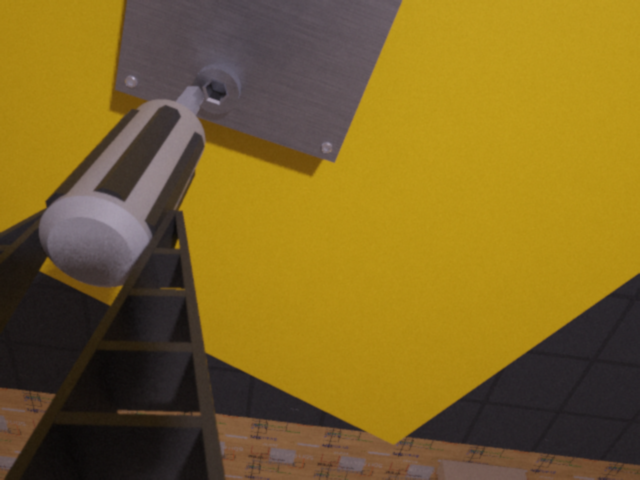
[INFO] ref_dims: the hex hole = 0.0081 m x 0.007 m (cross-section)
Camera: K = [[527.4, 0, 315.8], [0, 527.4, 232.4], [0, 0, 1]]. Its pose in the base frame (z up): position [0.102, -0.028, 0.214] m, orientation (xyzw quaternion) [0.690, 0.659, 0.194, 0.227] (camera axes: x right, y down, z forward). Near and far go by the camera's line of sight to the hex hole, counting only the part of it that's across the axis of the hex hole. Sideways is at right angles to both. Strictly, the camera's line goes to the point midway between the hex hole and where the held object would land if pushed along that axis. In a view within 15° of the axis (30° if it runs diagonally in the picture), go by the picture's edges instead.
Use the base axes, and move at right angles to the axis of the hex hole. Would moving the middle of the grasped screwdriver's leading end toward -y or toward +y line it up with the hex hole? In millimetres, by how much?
+y, 6 mm
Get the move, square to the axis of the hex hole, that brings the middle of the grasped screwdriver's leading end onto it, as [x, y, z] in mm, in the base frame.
[1.0, 6.4, 0.0]
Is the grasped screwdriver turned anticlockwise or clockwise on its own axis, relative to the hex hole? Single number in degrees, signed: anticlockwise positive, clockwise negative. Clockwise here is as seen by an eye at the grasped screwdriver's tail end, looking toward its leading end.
19
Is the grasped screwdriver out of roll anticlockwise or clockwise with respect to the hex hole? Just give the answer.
Anticlockwise
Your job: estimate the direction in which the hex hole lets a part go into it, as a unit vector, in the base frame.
[0.00, 0.00, -1.00]
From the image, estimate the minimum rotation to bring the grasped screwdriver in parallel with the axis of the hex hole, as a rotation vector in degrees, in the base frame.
[1, 2, 0]
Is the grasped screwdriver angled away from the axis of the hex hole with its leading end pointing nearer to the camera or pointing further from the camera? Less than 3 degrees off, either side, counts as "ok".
ok
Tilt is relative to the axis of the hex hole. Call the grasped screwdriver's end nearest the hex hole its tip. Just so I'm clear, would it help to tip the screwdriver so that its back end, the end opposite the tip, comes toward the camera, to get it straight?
No
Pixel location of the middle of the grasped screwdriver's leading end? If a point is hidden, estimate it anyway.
(194, 95)
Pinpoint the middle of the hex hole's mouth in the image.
(215, 91)
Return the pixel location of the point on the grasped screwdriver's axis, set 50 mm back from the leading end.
(156, 153)
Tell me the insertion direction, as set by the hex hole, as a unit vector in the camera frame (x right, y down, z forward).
[0.03, -0.57, 0.82]
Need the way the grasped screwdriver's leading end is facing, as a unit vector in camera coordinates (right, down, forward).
[0.02, -0.54, 0.84]
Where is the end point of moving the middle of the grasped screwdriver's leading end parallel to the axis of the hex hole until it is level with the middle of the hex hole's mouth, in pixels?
(198, 89)
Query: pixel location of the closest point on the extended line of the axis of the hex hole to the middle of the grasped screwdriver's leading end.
(212, 97)
